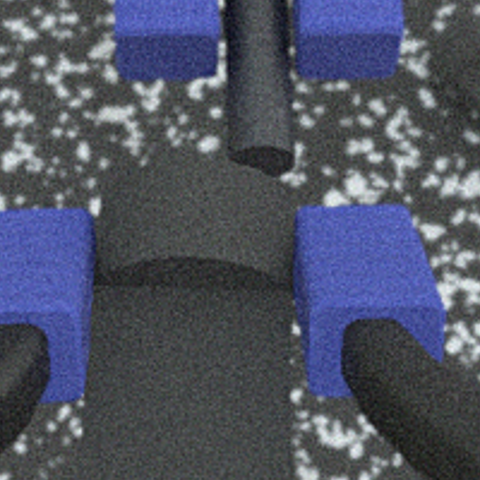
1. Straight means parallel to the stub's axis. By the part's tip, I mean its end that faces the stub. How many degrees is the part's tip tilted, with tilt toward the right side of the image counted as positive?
3°

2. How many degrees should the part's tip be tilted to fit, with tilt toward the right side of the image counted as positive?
-3°

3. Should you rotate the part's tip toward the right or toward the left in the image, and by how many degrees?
Toward the left, 3°

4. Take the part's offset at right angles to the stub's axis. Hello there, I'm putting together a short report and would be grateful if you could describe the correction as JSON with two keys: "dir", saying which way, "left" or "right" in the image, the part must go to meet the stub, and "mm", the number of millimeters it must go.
{"dir": "right", "mm": 6.3}

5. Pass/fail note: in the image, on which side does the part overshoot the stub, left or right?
Left

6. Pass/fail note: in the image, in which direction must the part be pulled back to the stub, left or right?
Right

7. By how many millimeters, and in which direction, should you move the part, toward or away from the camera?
9.5 mm away from the camera
